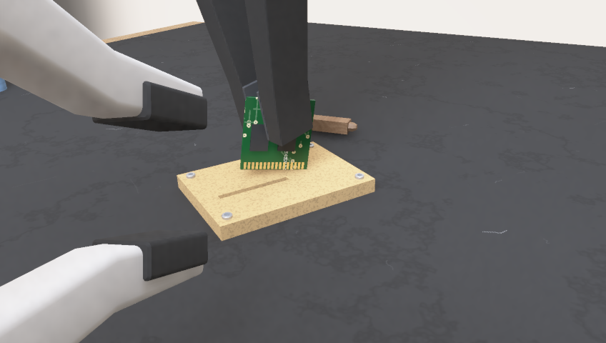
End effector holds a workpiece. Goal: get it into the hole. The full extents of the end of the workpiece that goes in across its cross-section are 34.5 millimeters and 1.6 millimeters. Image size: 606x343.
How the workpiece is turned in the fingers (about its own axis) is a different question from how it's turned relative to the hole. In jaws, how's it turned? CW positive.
+22°
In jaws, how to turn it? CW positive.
-22°
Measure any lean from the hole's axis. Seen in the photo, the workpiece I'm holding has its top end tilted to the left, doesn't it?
No
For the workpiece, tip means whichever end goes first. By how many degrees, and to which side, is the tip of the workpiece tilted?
8° to the left
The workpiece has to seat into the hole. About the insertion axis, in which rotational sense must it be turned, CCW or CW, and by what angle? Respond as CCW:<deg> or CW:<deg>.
CCW:11
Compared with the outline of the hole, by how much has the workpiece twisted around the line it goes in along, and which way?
Clockwise, 11°.
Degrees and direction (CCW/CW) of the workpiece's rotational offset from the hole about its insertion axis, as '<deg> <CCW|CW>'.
11 CW
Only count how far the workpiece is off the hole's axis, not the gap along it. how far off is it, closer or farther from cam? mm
farther, 11.9 mm
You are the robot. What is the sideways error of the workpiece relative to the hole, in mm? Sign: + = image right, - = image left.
+9.8 mm
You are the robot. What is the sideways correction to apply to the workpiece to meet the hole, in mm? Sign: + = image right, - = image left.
-9.8 mm
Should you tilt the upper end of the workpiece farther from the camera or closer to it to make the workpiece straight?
closer
